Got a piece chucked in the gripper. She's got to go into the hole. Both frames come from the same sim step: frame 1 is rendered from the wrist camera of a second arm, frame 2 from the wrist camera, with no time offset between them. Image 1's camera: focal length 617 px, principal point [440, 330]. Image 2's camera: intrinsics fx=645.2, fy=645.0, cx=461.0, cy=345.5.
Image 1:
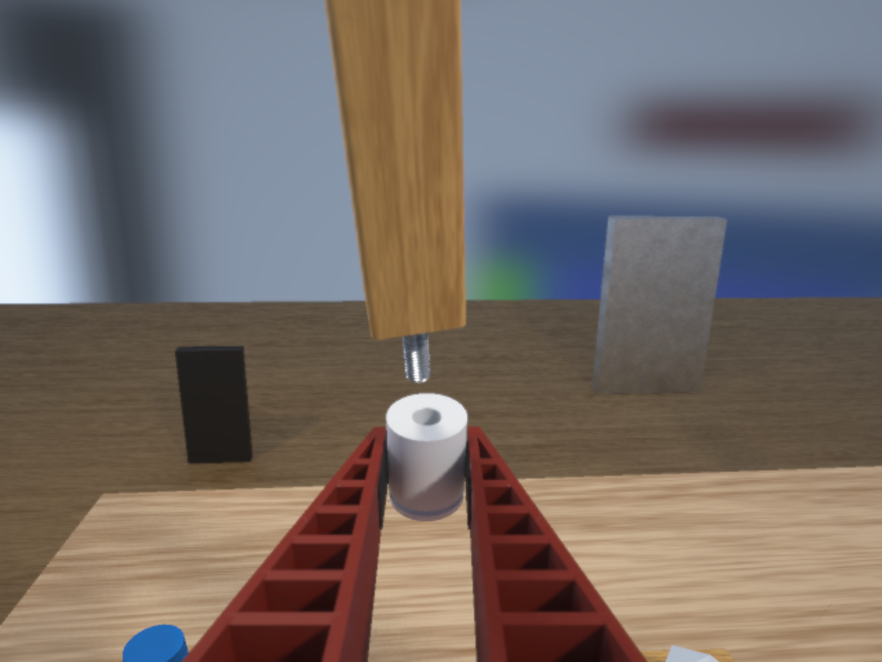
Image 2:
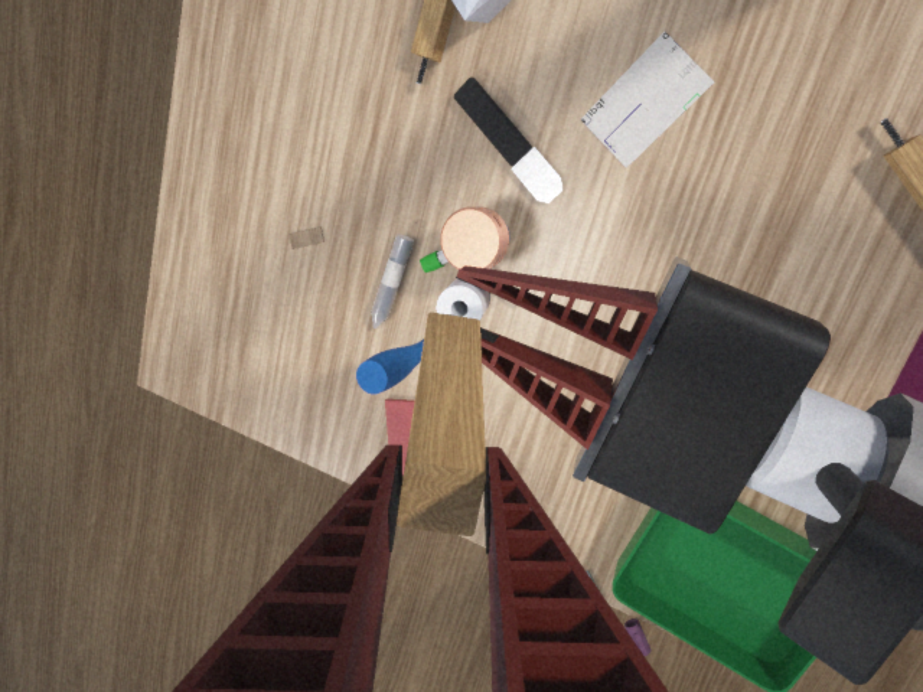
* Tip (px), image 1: [418, 375]
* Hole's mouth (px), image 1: [426, 415]
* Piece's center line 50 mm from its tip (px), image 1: [403, 187]
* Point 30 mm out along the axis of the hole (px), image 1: [427, 309]
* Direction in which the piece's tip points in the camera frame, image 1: [0.04, 0.77, 0.63]
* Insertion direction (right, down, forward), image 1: [-0.01, 0.89, 0.46]
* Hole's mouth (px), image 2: [459, 309]
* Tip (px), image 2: [451, 319]
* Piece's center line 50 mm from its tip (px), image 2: [448, 371]
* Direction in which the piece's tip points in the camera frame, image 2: [0.01, -0.40, 0.92]
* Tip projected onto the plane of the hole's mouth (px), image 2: [457, 313]
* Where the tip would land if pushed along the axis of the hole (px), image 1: [418, 415]

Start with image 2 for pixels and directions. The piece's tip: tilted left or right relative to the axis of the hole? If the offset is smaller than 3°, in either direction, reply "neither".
Left

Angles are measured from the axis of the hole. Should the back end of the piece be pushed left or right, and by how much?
Left, 10°

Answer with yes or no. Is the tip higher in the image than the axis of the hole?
No

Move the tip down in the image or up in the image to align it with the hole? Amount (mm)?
Up, 2 mm

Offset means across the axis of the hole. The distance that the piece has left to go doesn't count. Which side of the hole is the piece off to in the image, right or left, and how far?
Left, 1 mm

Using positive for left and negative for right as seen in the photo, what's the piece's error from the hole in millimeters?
+1 mm

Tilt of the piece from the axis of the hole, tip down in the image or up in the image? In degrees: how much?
Up, 7°
